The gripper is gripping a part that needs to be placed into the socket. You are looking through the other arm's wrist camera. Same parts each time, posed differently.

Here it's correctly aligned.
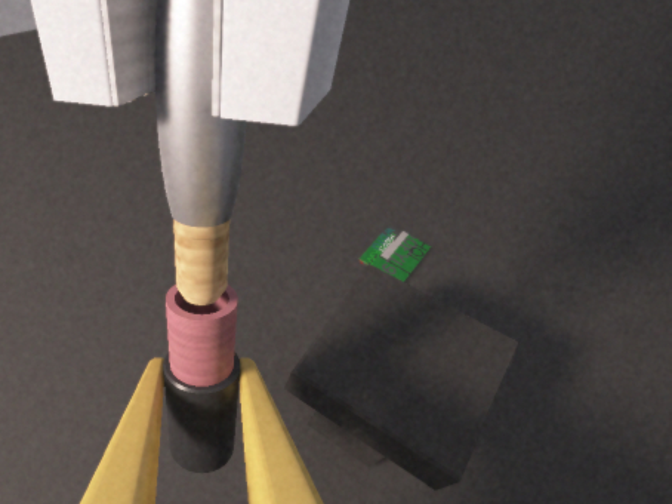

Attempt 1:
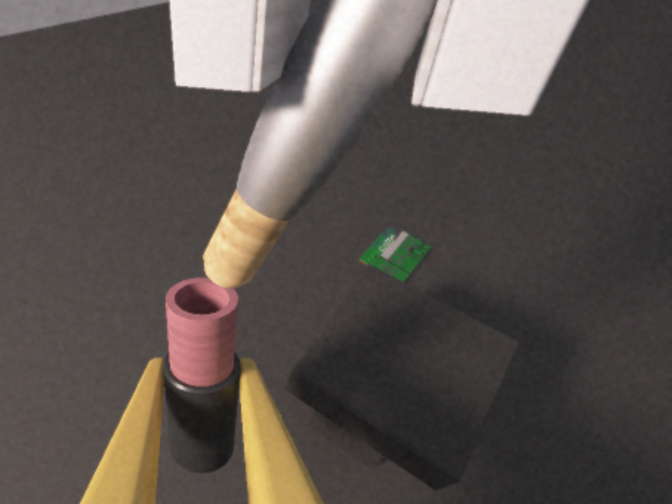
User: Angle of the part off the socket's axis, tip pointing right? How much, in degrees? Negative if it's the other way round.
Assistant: -21.6
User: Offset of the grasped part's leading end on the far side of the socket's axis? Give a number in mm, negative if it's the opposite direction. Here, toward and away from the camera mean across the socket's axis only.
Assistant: -1.8
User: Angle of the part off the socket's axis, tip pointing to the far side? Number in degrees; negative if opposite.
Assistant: 8.7
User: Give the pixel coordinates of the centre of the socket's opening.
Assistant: (201, 297)
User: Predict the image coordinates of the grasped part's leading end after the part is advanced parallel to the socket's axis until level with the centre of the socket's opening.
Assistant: (222, 303)

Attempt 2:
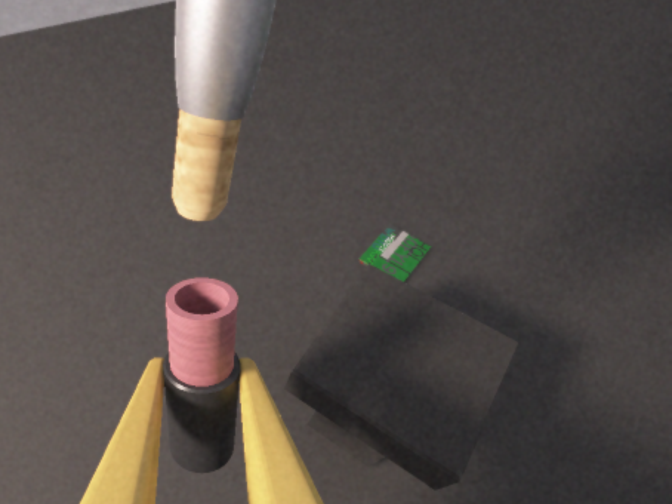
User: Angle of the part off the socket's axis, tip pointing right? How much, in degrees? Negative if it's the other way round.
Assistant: -7.4
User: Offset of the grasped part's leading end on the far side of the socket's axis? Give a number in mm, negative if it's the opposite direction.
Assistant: 3.5
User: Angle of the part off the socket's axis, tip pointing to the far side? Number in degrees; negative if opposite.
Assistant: 0.4
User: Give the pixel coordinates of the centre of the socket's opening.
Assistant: (201, 297)
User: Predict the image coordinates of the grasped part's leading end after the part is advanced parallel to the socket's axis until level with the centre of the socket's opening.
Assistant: (198, 287)

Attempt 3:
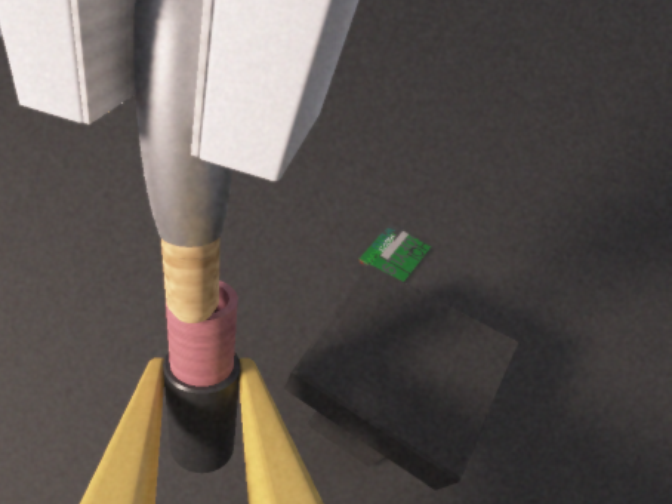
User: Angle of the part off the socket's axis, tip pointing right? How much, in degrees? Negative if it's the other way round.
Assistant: 0.8
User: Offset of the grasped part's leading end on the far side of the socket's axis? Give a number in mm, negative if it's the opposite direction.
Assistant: -4.3
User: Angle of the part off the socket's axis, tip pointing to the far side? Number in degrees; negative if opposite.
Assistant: 1.9
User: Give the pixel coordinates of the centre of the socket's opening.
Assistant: (201, 297)
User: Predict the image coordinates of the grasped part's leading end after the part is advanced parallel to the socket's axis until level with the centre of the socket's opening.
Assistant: (193, 311)

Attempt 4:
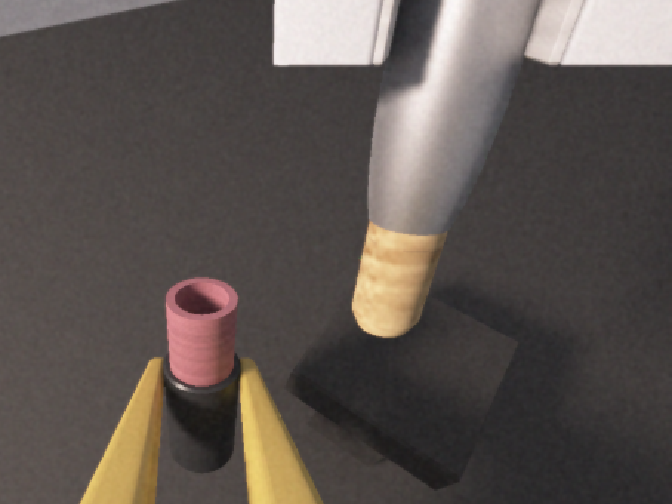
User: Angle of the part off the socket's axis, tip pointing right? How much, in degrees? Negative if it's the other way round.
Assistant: 2.5
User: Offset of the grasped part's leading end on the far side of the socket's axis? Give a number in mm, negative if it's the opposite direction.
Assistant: -9.5
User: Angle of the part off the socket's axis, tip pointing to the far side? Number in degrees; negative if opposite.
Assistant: -4.1
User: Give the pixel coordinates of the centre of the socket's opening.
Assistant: (201, 297)
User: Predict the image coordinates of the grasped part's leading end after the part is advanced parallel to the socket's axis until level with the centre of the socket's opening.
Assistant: (370, 356)

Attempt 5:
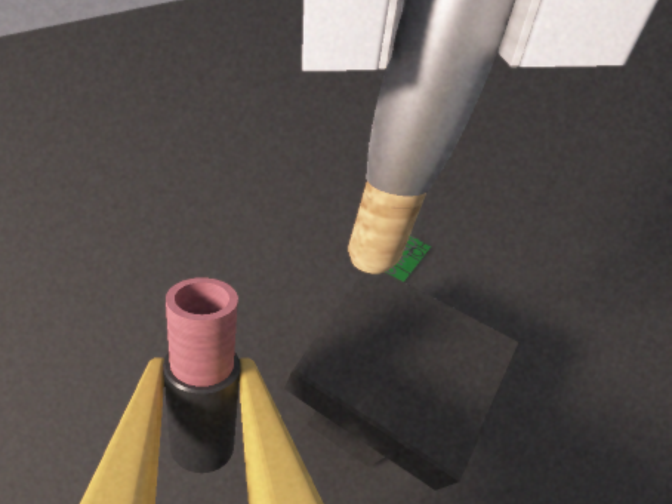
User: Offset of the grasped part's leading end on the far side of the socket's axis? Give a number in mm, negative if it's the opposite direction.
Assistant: 11.3
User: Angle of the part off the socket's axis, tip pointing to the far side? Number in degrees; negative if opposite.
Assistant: 5.4
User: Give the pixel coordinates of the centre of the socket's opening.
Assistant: (201, 297)
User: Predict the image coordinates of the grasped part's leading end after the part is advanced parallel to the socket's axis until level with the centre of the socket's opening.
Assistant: (363, 285)

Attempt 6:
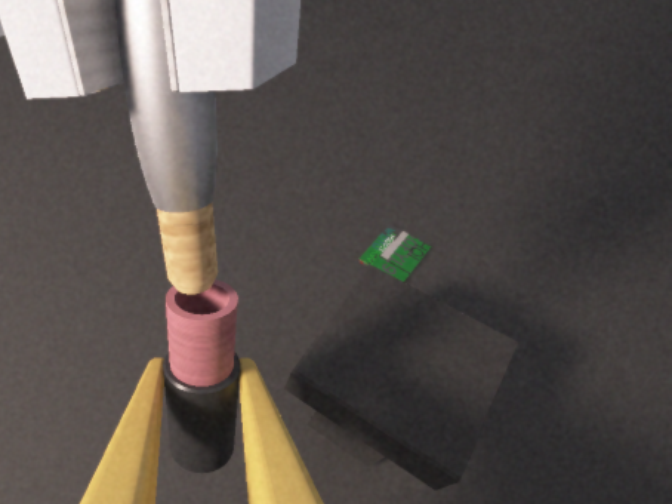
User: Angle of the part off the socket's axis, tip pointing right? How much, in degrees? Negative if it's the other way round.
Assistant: 5.4
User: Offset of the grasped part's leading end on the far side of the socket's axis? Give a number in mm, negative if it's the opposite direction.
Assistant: 1.3
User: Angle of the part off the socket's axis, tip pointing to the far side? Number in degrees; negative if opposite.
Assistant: -2.8
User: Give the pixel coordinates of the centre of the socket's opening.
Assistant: (201, 297)
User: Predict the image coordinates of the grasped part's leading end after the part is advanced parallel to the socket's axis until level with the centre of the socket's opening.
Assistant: (194, 293)

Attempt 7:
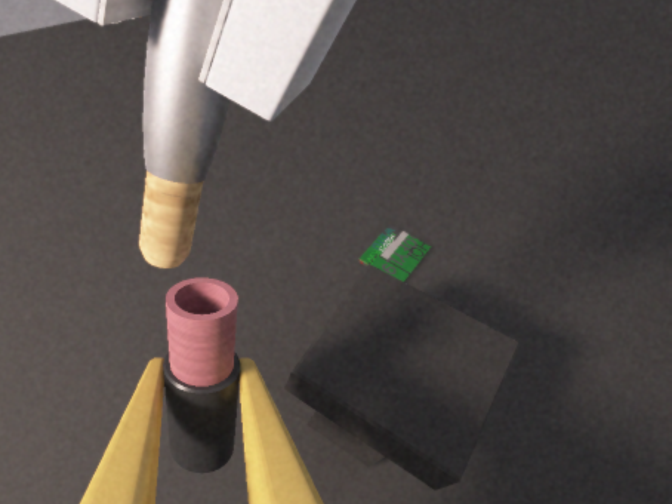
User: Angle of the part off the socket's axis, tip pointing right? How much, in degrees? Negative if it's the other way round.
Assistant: -10.6
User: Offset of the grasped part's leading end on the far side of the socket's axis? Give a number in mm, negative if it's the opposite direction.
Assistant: 3.6
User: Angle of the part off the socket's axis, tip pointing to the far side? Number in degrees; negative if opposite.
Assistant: -1.2
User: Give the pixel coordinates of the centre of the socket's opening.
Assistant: (201, 297)
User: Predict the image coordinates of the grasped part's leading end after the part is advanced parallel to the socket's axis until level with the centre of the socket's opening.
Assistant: (165, 288)
